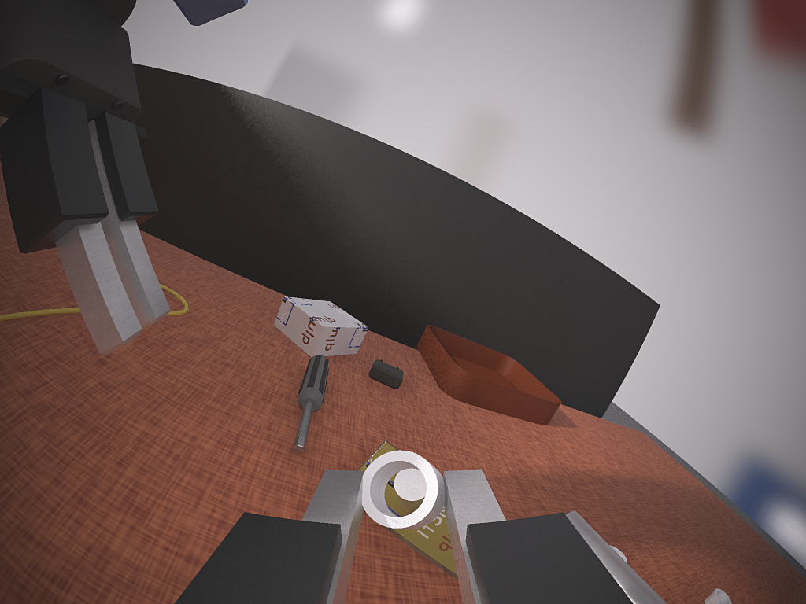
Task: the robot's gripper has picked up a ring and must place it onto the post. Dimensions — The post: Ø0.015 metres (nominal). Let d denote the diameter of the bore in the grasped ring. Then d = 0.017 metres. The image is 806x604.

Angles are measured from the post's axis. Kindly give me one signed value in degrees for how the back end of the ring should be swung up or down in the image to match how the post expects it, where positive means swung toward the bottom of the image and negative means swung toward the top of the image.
-4°
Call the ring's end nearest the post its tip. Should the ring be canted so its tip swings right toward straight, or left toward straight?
Left
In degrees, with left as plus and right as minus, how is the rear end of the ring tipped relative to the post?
+15°
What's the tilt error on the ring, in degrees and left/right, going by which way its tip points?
15° right
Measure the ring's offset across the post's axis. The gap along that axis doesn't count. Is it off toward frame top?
No
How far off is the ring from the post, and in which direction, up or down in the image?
11 mm down
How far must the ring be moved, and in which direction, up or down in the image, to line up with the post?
11 mm up
